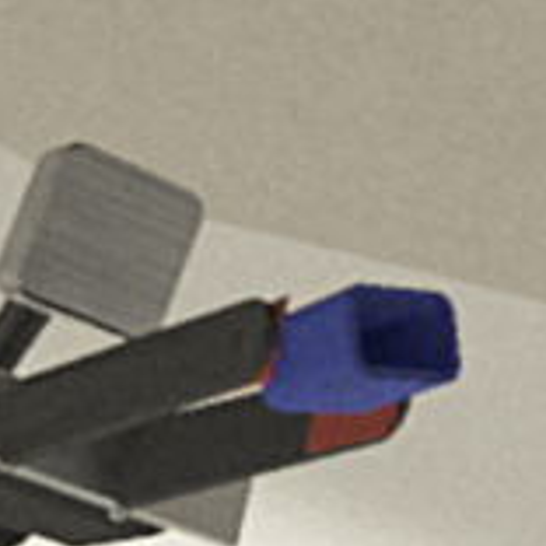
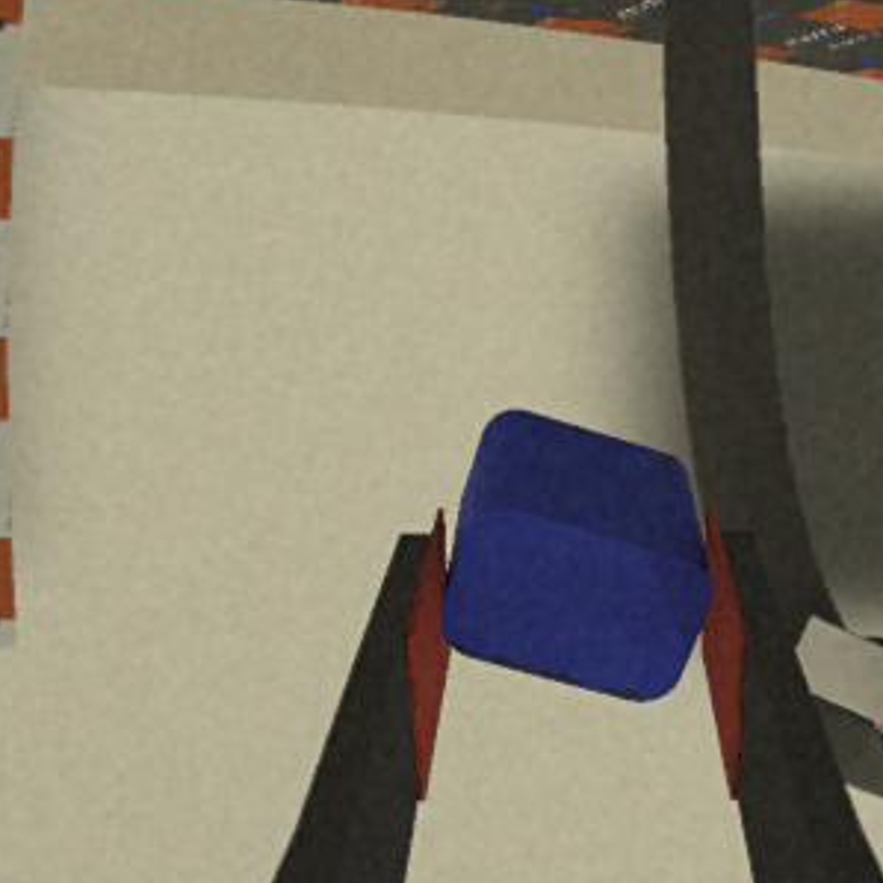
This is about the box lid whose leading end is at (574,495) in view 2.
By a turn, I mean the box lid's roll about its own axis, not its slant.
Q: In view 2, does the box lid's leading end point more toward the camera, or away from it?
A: away
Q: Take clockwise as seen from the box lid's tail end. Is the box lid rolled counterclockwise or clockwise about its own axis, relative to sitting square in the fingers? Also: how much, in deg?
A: 18.2° clockwise
